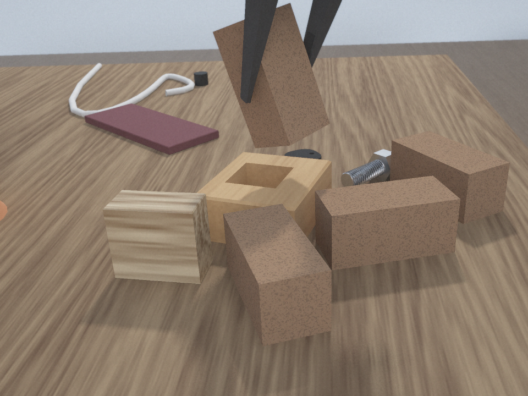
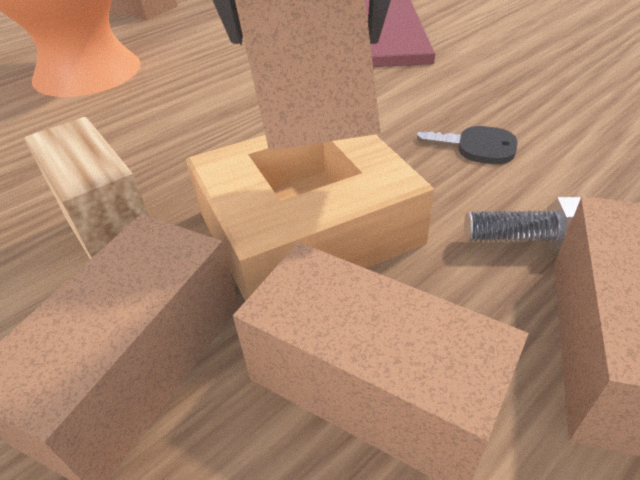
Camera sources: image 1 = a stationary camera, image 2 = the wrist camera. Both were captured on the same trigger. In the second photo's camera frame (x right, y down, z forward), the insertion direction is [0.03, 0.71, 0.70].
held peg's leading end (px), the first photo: (292,136)
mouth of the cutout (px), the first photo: (260,174)
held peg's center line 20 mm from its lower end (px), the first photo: (280,103)
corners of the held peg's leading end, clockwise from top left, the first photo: (255,148), (293,127), (329,123), (290,145)
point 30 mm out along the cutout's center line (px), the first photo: (257,128)
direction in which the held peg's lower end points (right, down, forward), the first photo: [0.34, 0.90, 0.28]
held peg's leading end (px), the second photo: (326,127)
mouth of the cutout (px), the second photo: (303,163)
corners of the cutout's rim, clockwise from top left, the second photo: (247,154), (323,131), (362,173), (280,201)
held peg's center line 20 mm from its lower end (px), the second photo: (315,61)
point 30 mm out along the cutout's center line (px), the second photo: (297,90)
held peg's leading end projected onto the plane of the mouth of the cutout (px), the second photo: (329,194)
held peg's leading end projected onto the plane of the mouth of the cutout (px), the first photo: (293,178)
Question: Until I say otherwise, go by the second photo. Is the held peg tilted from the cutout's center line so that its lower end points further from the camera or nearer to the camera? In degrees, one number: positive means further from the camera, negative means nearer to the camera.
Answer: -18
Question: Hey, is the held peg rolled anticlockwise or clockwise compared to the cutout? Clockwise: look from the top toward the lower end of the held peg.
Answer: clockwise
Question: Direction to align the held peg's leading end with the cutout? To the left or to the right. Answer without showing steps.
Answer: left
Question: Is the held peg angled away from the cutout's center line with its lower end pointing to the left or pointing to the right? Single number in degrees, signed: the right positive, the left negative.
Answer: 6
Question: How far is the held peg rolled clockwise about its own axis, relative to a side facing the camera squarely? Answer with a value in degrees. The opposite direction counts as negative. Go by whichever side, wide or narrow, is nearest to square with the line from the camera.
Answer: 5
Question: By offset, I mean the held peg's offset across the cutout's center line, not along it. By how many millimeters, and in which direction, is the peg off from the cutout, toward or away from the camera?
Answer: 20.0 mm toward the camera
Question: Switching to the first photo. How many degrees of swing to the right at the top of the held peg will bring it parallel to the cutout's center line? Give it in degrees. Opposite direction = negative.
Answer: 17
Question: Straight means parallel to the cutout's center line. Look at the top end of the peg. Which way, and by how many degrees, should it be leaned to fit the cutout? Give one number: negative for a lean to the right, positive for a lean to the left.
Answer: -17°
